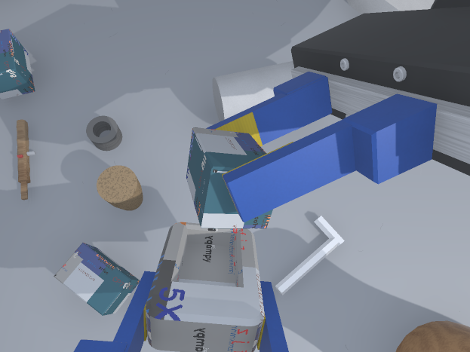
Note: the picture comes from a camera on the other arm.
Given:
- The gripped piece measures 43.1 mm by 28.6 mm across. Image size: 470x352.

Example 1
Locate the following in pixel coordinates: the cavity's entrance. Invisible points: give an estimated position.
(210, 251)

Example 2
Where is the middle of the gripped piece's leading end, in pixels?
(222, 202)

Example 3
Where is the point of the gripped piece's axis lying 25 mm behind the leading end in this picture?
(233, 151)

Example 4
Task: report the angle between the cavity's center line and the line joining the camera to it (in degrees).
51.4°

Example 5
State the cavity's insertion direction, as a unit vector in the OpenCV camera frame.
[-0.10, 0.84, 0.53]

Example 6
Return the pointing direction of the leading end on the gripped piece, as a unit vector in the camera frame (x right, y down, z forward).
[-0.19, 0.82, 0.54]

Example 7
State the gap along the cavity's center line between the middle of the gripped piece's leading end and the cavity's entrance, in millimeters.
30 mm

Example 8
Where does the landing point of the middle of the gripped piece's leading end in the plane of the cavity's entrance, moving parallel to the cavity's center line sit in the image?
(216, 252)

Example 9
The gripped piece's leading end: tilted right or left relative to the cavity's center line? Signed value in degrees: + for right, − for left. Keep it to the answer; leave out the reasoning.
-4.8

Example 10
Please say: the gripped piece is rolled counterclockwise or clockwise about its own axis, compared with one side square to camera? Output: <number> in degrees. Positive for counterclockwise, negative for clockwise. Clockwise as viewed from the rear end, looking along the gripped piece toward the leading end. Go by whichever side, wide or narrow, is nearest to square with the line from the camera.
19.8

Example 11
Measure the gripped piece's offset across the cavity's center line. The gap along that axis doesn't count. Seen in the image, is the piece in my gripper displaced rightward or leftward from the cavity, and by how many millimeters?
Rightward, 3 mm

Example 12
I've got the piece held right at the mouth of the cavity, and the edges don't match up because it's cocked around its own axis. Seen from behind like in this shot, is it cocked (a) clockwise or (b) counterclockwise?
b

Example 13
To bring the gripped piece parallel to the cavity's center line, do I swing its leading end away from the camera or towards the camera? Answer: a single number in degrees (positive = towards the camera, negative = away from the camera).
1.4
